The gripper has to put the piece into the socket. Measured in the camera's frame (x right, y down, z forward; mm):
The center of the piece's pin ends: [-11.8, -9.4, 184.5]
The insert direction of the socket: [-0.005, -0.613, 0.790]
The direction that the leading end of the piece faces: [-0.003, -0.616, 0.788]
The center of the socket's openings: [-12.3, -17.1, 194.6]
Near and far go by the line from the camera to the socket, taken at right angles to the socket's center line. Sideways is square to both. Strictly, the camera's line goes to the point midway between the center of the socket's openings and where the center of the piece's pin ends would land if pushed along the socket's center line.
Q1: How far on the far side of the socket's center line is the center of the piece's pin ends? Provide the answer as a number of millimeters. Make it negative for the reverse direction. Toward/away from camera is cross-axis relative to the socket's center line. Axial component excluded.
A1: -0.2
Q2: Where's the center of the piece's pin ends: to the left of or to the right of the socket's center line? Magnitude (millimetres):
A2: right, 0.4 mm
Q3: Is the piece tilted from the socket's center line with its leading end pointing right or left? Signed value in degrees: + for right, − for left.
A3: 0
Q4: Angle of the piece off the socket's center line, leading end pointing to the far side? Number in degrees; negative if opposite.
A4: 0
